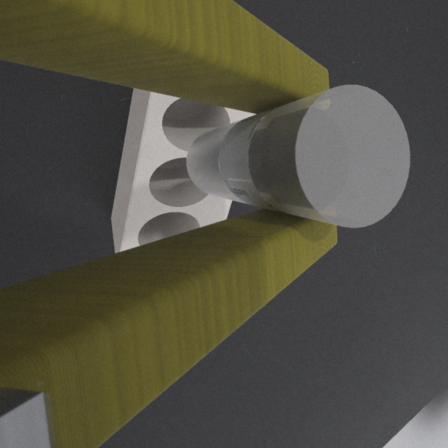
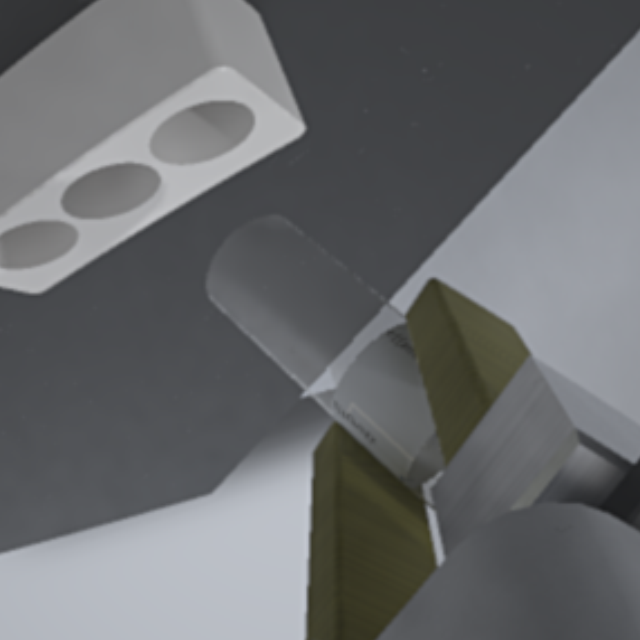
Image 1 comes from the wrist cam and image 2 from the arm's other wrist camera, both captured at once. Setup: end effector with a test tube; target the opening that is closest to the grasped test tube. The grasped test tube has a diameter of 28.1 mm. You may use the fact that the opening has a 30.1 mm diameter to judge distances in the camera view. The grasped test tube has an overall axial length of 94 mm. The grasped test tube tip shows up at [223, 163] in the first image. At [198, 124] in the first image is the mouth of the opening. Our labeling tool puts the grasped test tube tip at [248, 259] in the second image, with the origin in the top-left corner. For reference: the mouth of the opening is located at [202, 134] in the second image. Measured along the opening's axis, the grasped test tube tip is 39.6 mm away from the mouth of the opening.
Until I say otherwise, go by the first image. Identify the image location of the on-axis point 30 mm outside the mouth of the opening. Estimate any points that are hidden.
[214, 153]
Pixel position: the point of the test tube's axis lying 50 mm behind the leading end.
[271, 161]
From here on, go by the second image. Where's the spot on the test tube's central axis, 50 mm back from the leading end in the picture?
[386, 380]
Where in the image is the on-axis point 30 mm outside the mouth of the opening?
[234, 227]
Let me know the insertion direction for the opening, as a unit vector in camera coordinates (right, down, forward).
[-0.33, -0.93, 0.19]
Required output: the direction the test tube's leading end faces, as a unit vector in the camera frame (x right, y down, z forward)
[-0.66, -0.62, 0.42]
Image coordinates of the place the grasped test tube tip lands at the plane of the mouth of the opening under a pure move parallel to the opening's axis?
[206, 135]
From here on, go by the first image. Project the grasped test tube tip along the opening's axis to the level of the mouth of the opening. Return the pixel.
[200, 124]
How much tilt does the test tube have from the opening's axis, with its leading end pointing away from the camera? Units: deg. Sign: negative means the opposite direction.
26
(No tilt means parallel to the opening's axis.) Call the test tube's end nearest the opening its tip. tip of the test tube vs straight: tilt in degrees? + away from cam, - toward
+26°
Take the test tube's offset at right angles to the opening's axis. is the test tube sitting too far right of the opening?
yes
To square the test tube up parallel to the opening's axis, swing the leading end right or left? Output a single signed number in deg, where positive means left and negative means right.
-14
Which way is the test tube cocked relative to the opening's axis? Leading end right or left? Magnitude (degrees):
left, 14°
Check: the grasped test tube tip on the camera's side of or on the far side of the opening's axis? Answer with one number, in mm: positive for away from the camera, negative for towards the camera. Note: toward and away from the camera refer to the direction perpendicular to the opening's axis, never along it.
0.5
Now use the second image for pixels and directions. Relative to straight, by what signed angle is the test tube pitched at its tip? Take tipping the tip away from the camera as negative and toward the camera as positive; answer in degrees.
-17°
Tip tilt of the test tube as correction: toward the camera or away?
As correction, the tip should be tilted 17° toward the camera.
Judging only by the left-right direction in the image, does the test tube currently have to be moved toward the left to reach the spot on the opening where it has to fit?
Yes
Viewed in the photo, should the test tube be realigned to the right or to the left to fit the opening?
Left
